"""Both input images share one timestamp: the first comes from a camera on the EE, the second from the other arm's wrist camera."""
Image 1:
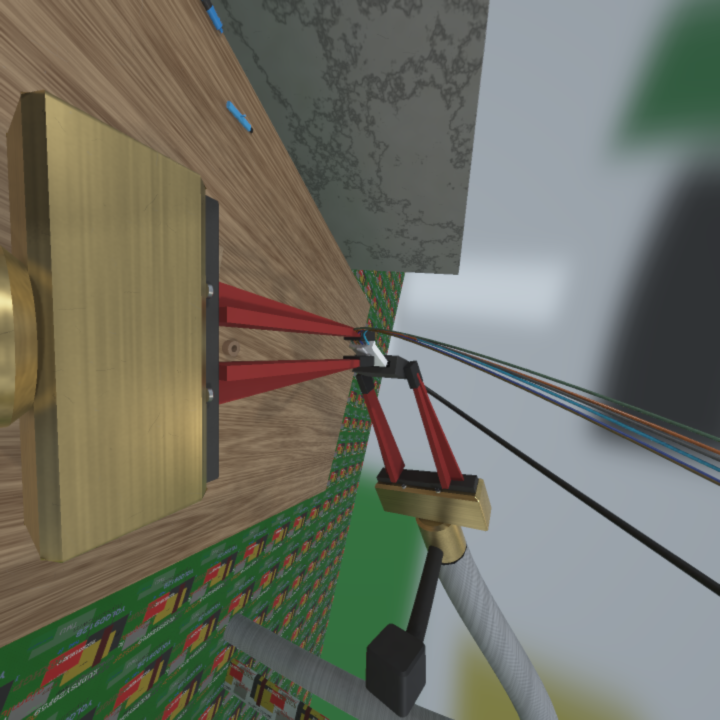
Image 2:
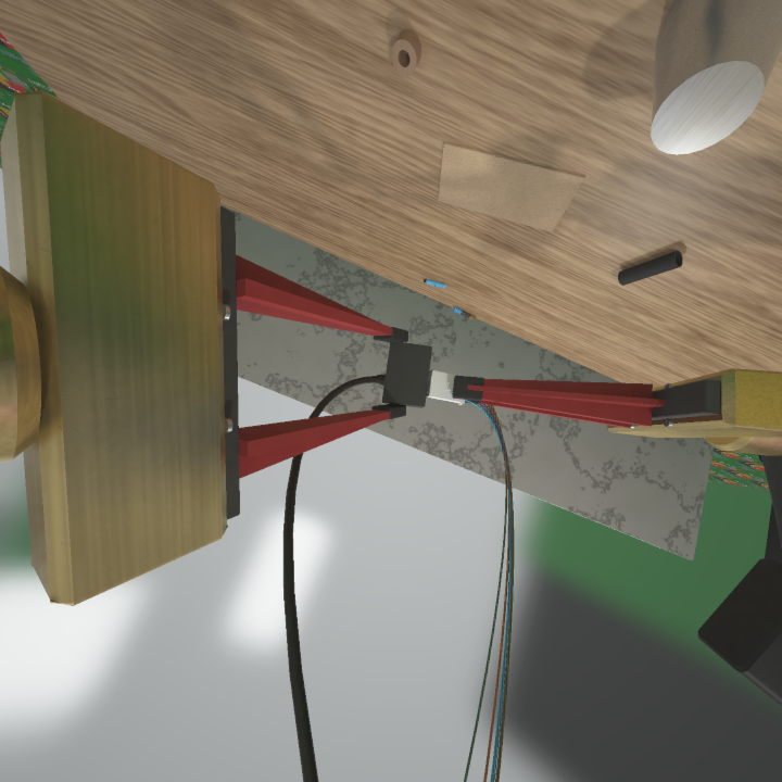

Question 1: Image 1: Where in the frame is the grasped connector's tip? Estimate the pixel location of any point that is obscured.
(376, 363)
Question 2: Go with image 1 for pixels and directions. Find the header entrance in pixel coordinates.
(379, 363)
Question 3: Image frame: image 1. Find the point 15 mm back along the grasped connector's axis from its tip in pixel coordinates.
(368, 353)
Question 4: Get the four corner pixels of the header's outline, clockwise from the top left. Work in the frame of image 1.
(369, 359), (390, 360), (389, 367), (368, 366)
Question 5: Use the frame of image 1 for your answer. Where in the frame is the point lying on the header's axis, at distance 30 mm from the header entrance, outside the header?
(359, 355)
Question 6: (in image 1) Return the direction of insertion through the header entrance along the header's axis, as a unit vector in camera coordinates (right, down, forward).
[0.51, 0.19, 0.84]
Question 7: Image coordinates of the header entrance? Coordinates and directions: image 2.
(426, 385)
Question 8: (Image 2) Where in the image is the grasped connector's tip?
(429, 383)
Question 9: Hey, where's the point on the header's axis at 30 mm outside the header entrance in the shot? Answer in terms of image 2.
(470, 391)
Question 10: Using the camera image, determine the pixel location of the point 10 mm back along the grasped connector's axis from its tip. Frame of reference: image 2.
(442, 386)
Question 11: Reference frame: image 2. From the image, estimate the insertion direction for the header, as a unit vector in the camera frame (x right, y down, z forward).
[-0.99, -0.14, -0.01]
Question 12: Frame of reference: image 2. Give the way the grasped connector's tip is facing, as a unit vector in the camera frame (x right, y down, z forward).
[-0.93, -0.17, -0.33]
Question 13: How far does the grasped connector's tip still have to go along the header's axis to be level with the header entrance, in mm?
1.5 mm
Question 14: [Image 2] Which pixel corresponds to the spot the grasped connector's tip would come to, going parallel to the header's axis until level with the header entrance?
(426, 383)
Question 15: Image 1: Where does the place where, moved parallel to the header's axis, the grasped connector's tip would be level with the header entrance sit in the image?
(377, 363)
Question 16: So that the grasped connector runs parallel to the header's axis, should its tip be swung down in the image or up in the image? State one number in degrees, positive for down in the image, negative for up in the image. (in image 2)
3
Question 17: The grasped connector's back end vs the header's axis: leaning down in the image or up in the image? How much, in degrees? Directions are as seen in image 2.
3° down
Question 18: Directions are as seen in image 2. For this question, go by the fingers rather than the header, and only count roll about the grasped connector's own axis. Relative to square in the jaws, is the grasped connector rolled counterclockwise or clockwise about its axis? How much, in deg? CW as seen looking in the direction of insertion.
0°
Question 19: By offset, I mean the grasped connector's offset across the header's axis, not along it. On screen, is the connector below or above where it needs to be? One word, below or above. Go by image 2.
above
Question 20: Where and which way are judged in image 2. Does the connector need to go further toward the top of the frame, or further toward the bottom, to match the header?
Further toward the bottom
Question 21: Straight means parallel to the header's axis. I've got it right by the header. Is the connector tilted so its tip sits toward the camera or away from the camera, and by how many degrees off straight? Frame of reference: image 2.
Tip toward the camera, 19°
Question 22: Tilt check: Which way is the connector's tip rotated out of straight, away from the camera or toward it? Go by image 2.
The tip is rotated 19° toward the camera.
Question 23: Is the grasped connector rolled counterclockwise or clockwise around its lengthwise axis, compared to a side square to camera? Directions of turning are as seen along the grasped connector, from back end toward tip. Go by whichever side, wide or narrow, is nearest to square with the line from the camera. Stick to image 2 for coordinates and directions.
clockwise
